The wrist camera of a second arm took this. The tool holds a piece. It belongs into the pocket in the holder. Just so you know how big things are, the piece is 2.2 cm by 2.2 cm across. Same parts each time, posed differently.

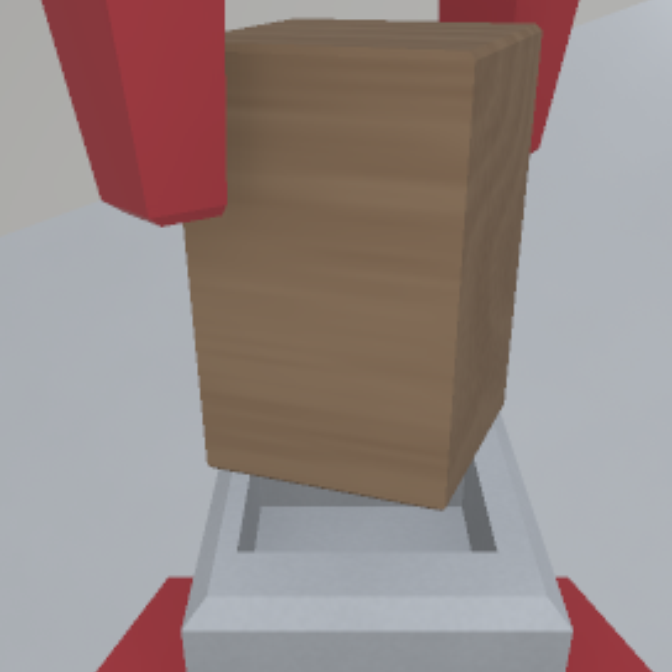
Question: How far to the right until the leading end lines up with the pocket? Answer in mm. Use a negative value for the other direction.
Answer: 0

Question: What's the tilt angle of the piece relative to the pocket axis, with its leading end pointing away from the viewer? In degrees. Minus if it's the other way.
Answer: 0

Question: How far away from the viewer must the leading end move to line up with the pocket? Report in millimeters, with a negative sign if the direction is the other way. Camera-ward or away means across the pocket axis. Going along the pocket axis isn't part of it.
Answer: 6

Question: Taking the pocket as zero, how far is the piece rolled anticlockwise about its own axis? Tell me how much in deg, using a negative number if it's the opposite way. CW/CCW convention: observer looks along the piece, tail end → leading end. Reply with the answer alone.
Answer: -21

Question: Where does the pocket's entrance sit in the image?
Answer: (364, 487)

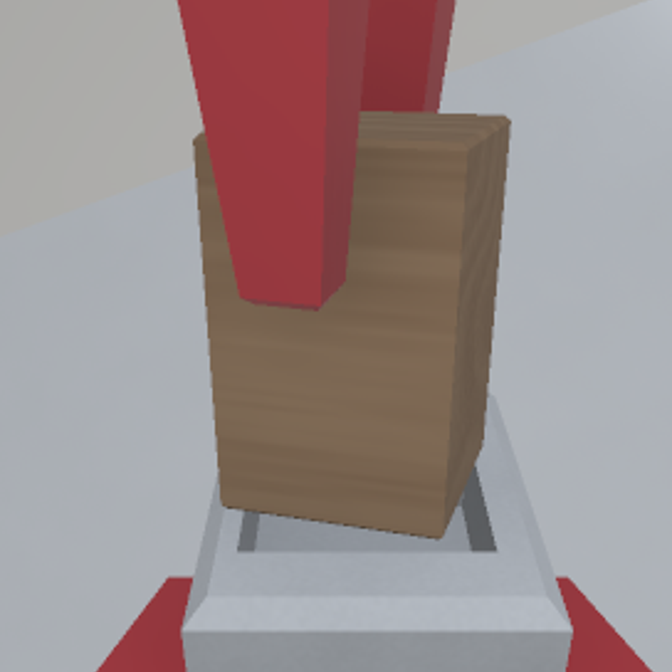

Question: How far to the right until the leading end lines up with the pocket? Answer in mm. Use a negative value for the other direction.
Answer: 0

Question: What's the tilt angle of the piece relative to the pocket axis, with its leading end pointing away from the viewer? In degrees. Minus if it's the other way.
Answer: -3

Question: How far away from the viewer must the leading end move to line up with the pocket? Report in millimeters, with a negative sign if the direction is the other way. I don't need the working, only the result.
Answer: 0

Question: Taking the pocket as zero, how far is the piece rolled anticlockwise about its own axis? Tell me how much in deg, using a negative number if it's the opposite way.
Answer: -17

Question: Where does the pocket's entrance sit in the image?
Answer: (364, 487)

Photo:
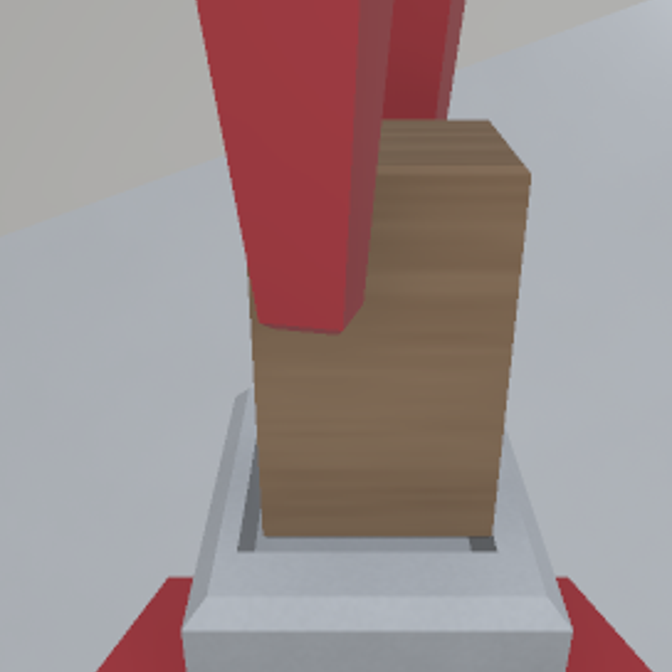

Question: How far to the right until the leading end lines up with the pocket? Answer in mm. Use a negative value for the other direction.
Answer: -1

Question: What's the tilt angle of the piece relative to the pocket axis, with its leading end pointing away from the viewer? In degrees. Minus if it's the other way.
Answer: 0

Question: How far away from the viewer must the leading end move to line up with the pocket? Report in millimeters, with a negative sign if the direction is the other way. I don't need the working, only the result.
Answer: -1

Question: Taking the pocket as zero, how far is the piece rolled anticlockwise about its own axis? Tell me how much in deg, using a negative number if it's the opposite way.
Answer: 0

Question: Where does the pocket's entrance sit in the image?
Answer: (364, 487)

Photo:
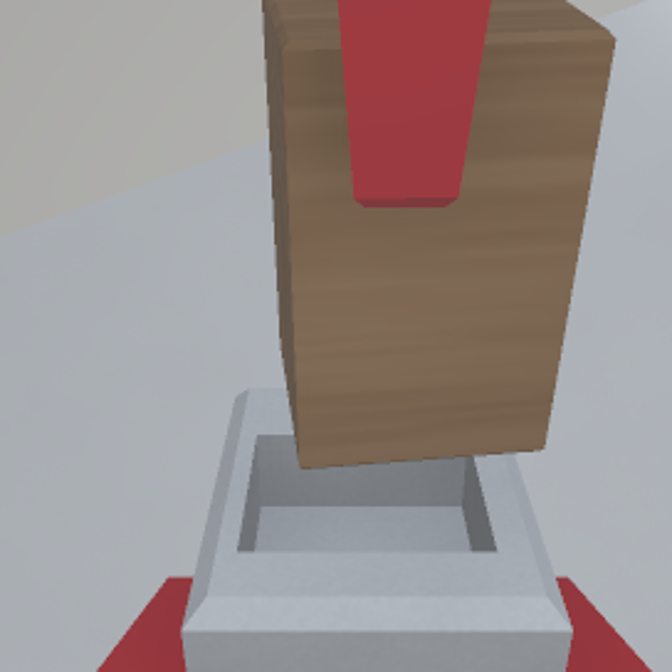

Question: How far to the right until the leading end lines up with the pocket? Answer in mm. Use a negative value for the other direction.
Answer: -4

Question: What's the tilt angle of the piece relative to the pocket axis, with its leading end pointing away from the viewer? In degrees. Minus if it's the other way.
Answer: 8

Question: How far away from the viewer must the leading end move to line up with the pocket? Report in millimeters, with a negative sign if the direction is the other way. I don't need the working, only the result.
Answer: 1

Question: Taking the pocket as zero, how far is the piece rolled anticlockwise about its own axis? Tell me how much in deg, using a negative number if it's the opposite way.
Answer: 7

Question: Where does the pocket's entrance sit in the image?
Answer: (364, 487)

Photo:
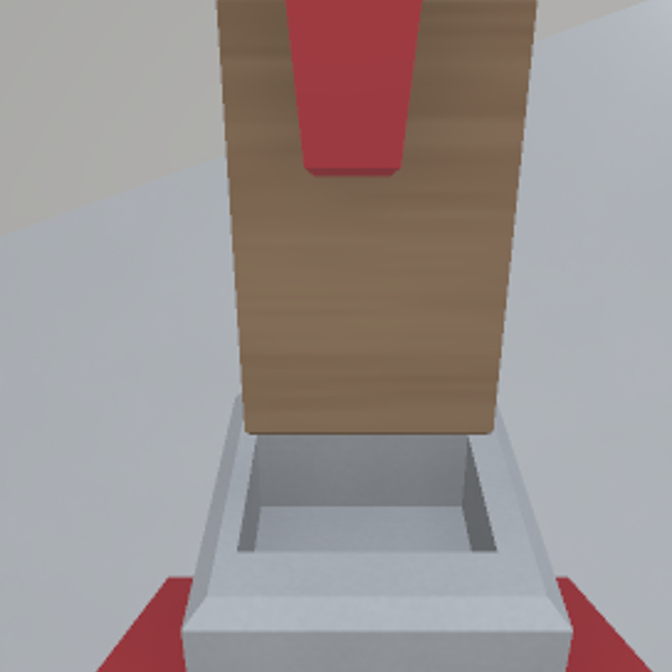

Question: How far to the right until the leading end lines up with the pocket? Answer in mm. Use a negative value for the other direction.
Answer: 0

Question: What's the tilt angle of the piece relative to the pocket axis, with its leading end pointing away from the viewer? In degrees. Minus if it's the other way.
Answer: 0

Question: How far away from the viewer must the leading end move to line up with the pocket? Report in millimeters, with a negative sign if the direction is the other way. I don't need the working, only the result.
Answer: 0

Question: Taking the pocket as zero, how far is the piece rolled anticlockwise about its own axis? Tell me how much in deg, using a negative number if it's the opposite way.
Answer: 0

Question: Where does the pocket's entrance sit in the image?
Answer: (364, 487)

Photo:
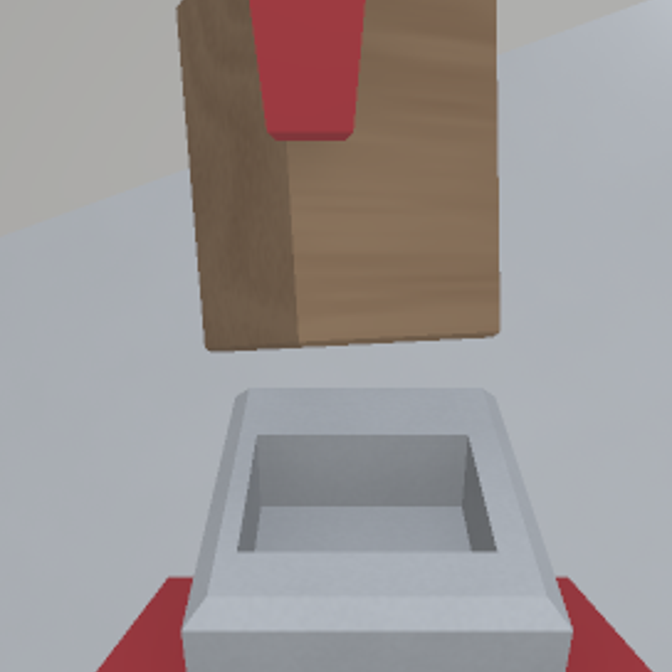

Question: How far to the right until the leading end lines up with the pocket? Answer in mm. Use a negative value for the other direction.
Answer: 2

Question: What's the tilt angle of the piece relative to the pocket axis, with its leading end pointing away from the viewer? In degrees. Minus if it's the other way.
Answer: -21

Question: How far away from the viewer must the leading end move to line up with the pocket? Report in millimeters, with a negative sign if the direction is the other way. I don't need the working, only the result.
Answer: -5

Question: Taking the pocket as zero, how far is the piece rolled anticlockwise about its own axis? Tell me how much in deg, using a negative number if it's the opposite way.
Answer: 30

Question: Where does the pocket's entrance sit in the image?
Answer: (364, 487)

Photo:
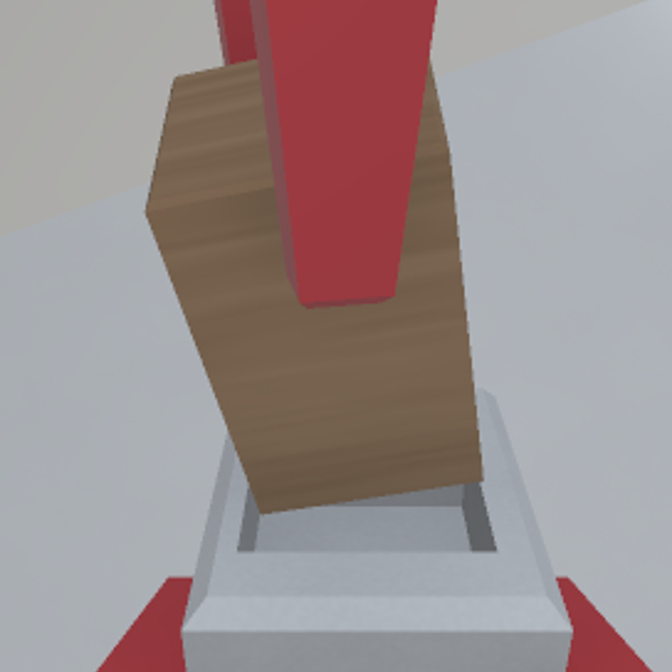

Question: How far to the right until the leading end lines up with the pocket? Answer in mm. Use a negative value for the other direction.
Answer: 0

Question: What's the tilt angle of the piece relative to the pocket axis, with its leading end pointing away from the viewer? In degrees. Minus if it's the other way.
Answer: 16

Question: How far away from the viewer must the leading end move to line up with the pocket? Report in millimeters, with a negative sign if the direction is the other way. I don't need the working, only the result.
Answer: -3

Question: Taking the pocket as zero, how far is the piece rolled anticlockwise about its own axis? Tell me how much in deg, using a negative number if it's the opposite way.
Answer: 0

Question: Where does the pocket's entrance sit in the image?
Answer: (364, 487)
